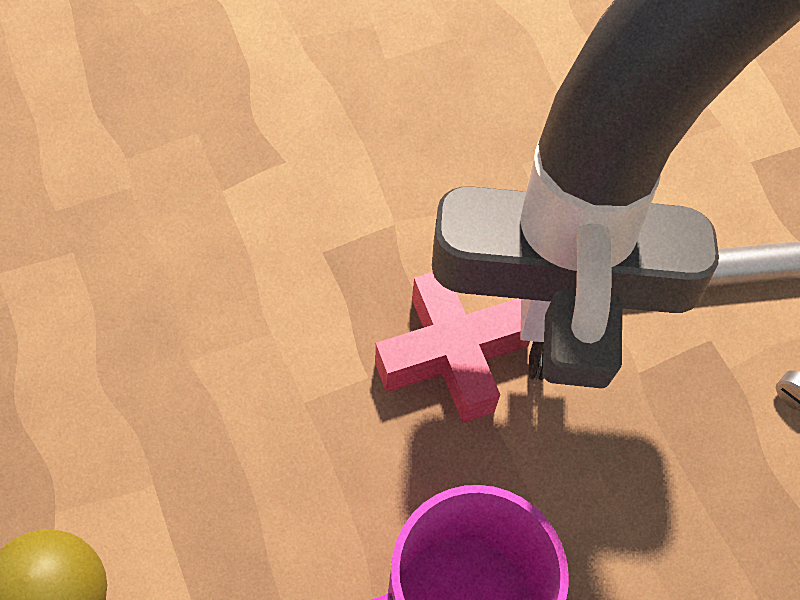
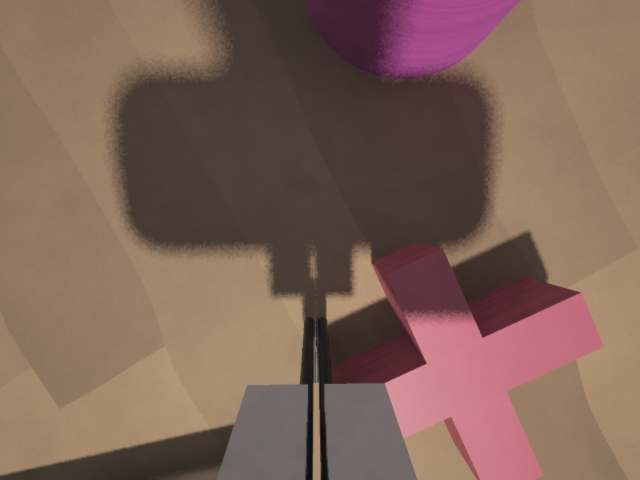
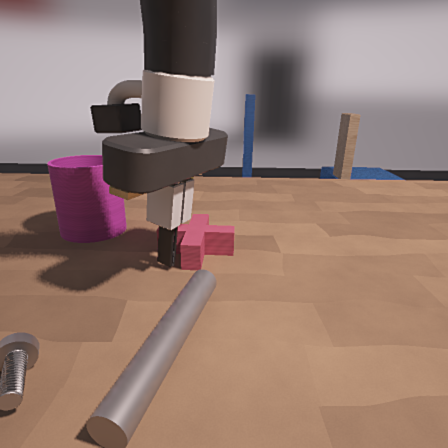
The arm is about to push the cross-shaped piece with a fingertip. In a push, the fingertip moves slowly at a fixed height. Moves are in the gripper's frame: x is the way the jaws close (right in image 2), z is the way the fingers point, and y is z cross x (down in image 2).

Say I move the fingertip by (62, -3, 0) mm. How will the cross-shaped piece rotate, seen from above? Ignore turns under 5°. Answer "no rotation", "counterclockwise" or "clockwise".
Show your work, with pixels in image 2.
The push goes from (315, 336) to (481, 325).
In image 2, it goes mostly right.
The center of mass is at (449, 359). Projected to the push's height, it's at (440, 350).
The push's line passes above the center of mass.
Pushing right, above the center of mass, turns it clockwise.
Answer: clockwise
